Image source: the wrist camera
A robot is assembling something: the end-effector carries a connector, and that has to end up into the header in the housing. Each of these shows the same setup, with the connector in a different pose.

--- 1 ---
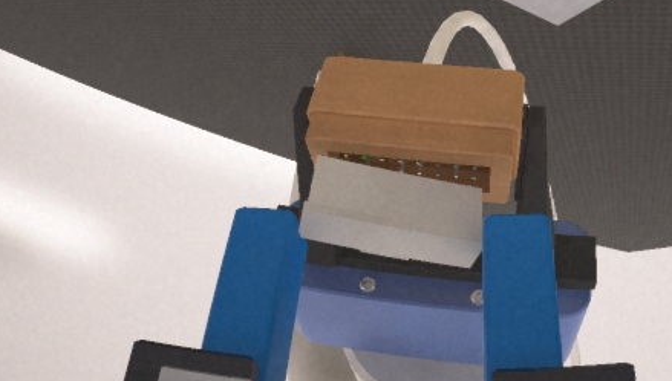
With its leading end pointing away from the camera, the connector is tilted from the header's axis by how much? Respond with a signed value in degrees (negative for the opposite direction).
6
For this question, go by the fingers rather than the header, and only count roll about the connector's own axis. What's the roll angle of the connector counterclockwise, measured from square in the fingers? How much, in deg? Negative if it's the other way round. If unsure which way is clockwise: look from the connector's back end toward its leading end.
-18
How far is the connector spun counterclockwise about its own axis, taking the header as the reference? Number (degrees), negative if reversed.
-18
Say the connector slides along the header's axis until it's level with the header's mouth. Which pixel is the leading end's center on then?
(398, 170)
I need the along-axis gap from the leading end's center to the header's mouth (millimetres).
4.1

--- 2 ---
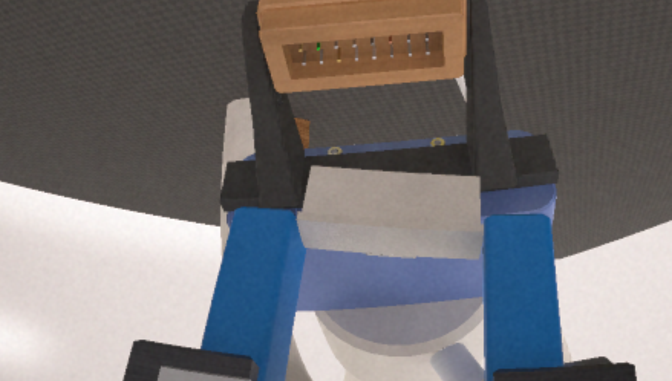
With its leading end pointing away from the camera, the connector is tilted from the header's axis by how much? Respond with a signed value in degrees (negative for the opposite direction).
1
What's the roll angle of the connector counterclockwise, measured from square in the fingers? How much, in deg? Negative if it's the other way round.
-5
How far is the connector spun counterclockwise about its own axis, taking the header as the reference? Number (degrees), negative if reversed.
-5
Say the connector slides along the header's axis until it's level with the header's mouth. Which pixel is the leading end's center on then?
(390, 104)
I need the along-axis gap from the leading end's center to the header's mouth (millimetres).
24.8

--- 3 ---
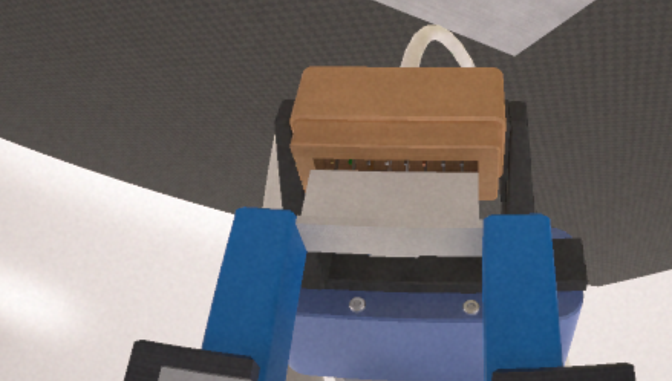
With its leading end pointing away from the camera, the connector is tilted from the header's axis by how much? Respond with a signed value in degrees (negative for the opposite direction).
0
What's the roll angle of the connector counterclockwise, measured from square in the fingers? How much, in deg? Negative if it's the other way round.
0
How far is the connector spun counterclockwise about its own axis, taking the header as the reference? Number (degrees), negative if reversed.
0
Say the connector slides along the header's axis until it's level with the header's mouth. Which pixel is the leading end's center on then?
(396, 175)
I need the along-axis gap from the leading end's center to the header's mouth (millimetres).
2.9

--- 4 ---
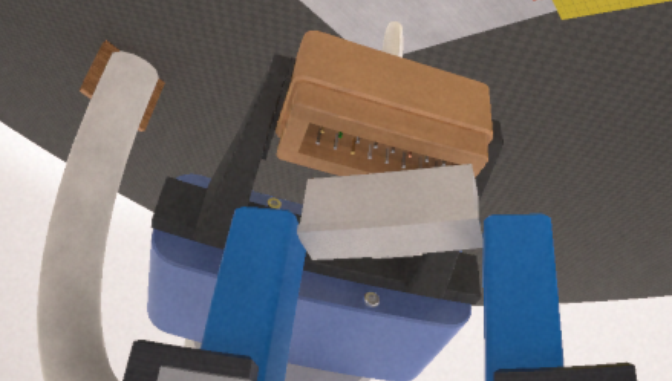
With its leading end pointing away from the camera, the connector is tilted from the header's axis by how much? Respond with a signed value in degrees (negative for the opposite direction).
0
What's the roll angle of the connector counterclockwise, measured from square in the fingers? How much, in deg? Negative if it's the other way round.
7
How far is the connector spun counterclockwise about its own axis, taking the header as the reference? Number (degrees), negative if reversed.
32
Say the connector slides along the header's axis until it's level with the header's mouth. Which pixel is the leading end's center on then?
(394, 162)
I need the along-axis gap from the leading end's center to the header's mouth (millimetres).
6.9

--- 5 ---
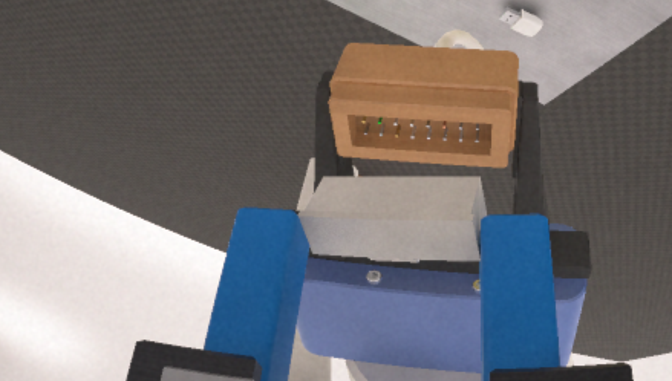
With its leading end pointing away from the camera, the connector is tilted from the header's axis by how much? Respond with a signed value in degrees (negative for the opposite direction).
6
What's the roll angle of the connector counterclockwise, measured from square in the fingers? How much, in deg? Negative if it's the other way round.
9
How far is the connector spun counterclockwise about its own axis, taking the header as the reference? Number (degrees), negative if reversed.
10
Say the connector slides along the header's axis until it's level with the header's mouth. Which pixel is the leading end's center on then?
(418, 127)
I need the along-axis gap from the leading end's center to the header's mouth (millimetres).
23.2

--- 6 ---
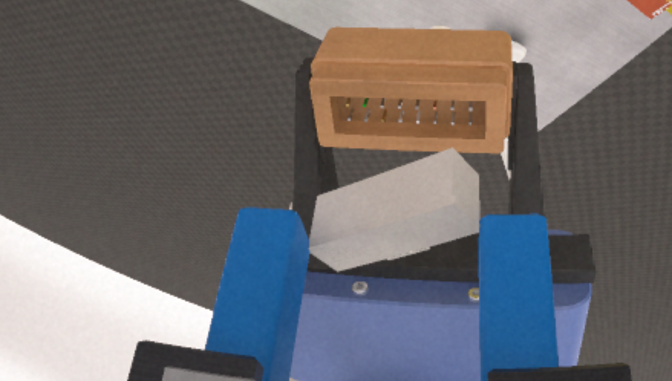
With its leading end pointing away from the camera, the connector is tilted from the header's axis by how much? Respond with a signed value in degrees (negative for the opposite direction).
-11
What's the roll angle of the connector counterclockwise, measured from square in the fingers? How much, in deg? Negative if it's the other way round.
30
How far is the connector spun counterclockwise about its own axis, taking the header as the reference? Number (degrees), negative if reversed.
30
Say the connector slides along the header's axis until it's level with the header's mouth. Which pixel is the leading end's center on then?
(403, 141)
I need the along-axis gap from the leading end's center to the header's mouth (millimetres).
16.0

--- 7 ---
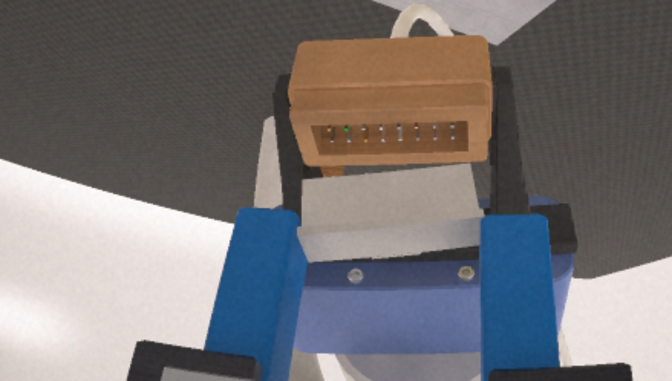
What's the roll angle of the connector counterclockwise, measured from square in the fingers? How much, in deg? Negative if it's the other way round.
0
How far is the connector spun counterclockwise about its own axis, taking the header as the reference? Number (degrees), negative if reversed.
0
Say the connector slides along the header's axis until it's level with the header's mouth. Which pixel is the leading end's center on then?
(390, 138)
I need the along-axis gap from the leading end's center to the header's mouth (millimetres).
13.8

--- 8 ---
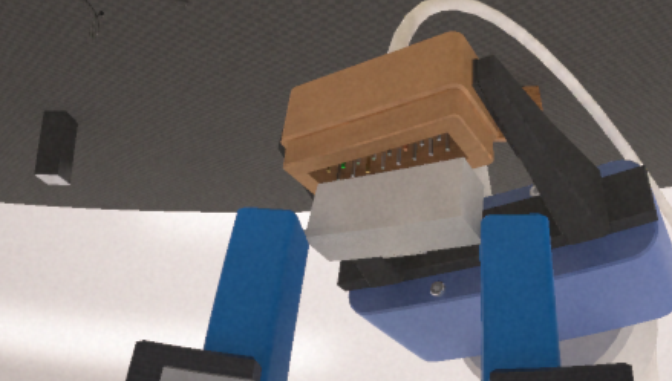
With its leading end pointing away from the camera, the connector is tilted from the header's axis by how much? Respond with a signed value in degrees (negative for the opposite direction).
1
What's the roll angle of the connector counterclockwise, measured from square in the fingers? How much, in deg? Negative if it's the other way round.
24
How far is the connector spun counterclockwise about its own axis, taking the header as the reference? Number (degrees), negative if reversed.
-1
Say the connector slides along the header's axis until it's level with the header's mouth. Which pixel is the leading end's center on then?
(399, 164)
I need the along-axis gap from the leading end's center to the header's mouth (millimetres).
5.5
